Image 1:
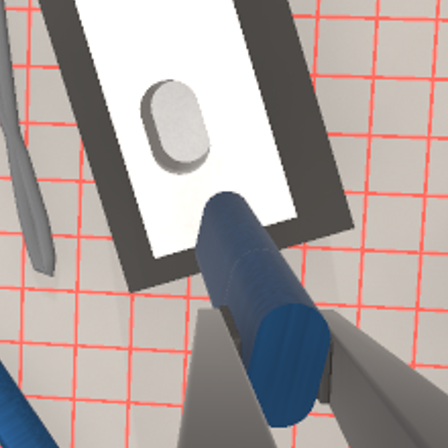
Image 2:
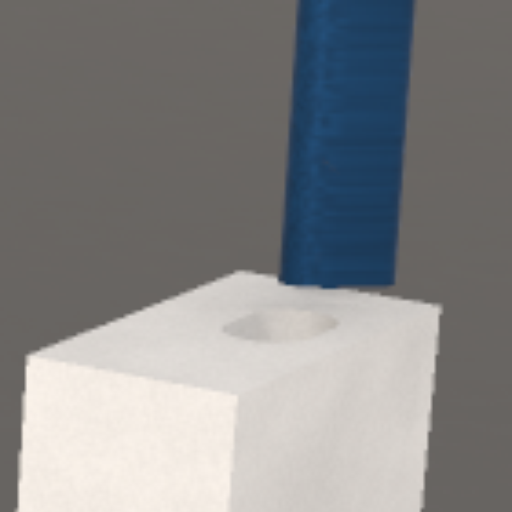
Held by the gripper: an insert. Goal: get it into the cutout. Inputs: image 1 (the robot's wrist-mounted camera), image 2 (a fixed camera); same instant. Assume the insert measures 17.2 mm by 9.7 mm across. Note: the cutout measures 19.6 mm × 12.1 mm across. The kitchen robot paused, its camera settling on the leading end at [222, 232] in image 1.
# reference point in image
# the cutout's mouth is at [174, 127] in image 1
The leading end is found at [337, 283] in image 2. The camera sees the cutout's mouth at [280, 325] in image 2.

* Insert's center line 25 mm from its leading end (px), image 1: [236, 260]
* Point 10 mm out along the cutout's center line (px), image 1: [173, 129]
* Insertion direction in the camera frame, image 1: [0.11, -0.12, 0.99]
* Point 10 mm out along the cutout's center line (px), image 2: [286, 251]
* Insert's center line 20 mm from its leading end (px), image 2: [347, 135]
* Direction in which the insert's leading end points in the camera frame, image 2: [-0.03, 0.97, 0.24]
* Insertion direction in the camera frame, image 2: [-0.03, 0.93, 0.35]
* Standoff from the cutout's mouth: 1.0 mm
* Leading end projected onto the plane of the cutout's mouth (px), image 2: [336, 290]
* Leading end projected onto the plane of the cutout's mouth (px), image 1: [222, 231]

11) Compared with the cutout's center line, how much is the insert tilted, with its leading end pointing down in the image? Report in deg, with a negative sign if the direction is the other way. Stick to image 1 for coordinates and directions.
-5

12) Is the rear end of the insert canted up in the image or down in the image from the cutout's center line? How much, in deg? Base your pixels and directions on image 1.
5° down

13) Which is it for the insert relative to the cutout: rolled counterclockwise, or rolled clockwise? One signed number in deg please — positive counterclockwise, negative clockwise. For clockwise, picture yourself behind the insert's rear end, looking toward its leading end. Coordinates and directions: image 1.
-29

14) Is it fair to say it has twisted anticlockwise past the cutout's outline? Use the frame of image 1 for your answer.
No

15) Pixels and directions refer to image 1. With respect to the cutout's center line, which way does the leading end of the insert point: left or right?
Left

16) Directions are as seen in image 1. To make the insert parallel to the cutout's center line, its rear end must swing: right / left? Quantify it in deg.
5° left

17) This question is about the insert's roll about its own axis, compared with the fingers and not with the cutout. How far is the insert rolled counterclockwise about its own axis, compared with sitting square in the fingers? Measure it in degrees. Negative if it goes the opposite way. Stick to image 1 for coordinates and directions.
-11

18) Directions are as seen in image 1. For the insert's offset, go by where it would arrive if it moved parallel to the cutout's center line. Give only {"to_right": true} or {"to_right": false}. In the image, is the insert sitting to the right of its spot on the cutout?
{"to_right": true}

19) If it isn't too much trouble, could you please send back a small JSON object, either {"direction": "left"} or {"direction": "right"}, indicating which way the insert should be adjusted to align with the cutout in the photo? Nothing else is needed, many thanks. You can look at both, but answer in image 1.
{"direction": "left"}

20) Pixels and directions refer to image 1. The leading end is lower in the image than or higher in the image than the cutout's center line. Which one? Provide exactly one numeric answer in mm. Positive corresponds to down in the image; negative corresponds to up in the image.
21.2

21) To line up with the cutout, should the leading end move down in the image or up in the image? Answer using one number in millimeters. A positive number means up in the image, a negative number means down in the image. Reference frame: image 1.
21.2

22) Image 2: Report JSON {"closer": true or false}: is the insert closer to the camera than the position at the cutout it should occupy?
{"closer": false}
